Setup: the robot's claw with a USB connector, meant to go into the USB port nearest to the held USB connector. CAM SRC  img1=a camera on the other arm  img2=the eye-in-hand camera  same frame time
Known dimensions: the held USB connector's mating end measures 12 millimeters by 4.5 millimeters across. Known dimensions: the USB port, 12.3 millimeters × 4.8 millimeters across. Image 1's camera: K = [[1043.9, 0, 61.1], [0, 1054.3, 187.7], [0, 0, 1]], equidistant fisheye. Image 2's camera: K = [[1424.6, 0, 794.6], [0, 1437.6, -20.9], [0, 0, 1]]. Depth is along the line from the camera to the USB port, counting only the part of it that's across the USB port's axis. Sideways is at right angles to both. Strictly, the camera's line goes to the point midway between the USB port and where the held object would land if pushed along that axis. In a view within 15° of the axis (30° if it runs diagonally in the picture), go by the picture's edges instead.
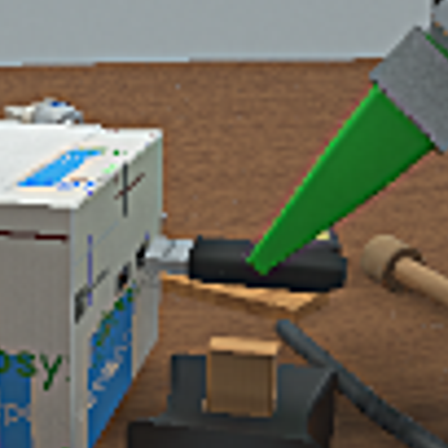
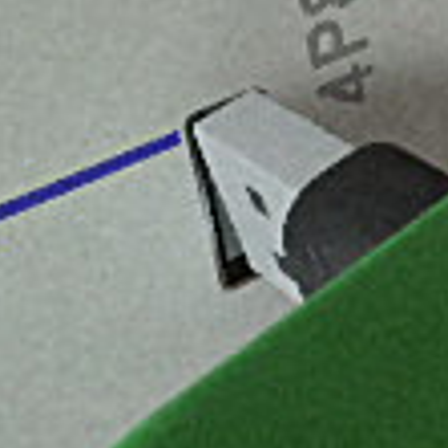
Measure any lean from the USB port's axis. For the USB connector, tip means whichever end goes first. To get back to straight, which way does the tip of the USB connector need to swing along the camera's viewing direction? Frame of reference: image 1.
Toward the camera

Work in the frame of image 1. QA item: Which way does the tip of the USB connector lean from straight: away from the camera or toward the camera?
The tip leans 3° away from the camera.

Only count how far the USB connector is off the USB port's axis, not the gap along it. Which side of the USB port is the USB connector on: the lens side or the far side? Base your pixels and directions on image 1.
the far side
